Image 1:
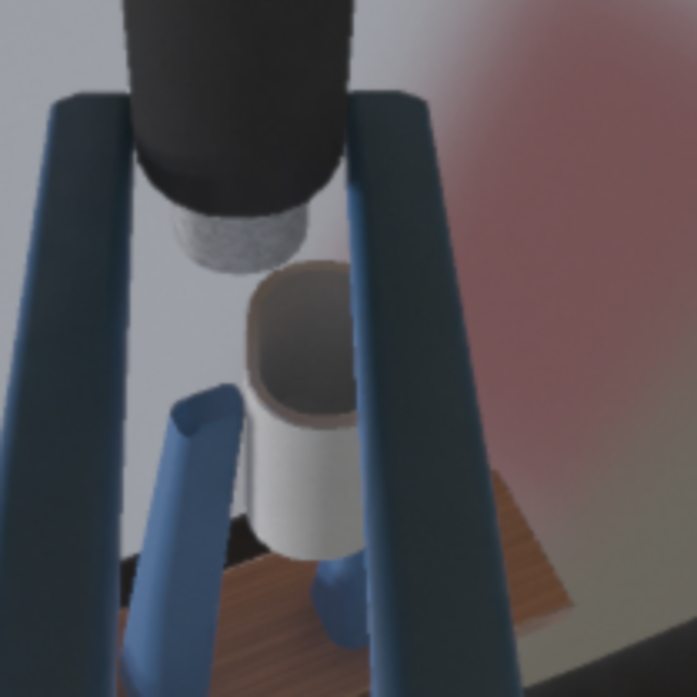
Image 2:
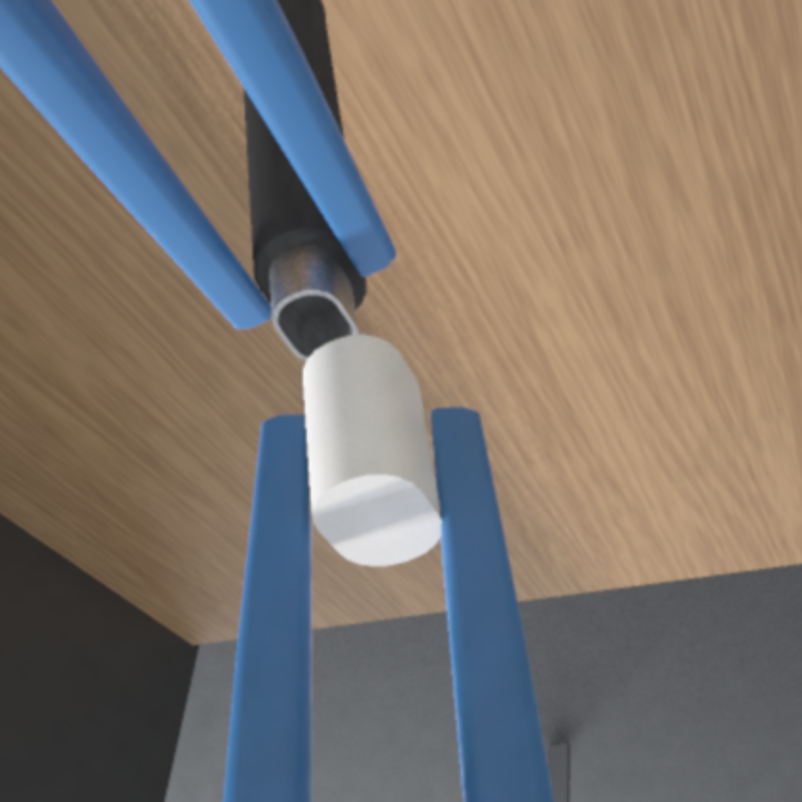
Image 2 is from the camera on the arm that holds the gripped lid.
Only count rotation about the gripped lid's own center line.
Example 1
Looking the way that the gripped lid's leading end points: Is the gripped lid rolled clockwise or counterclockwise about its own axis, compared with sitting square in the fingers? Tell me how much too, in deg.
24° counterclockwise
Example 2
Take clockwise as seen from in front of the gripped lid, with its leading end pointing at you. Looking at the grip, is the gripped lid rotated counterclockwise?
no
